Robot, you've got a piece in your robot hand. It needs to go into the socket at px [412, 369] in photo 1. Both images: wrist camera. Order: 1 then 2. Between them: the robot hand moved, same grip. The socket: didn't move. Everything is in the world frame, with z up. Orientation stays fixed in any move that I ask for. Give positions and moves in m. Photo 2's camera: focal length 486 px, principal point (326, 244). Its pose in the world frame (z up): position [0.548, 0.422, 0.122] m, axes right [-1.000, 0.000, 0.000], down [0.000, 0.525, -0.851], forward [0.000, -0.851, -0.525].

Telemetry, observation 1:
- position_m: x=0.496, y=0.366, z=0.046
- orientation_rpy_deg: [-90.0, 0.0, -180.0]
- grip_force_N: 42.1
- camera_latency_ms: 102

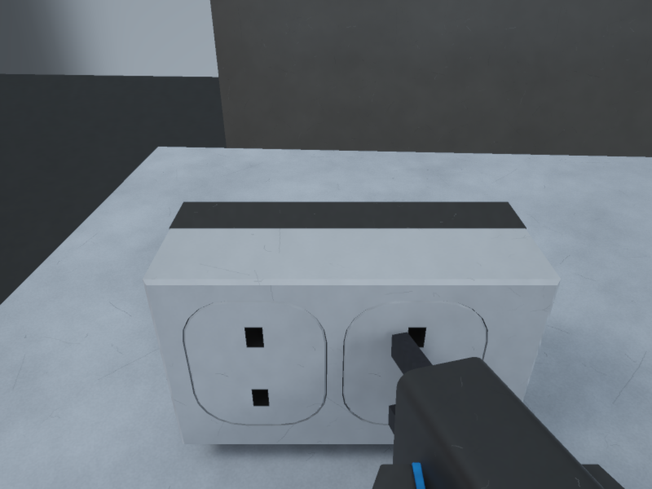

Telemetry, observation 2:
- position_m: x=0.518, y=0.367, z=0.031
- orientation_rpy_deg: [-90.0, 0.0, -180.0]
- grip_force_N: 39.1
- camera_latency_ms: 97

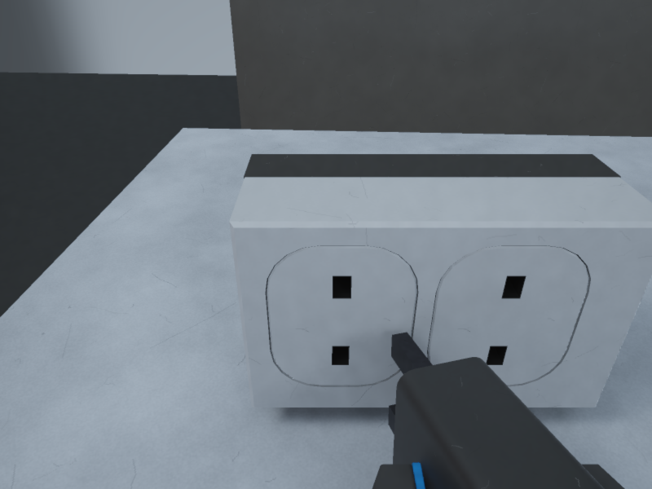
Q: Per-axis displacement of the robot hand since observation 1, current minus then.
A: x=0.022, y=0.001, z=-0.015
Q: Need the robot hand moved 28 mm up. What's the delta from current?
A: x=0.000, y=0.000, z=0.028
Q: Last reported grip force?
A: 39.1 N
